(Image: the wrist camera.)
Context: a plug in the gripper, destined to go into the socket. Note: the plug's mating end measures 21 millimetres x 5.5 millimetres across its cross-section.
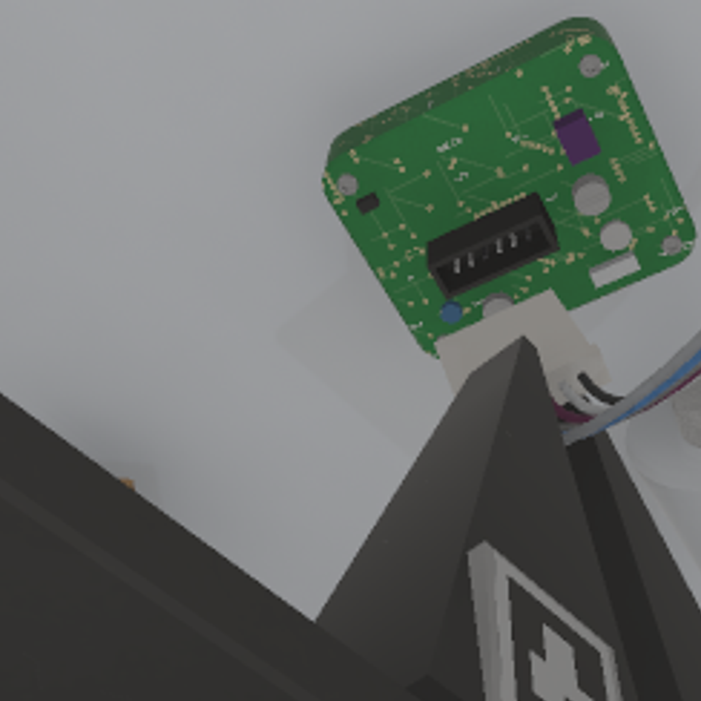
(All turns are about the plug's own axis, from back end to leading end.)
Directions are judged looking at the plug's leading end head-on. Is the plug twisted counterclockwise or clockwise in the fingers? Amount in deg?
counterclockwise, 20 deg
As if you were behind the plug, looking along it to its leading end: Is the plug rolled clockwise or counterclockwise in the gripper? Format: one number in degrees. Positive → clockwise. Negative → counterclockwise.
+20
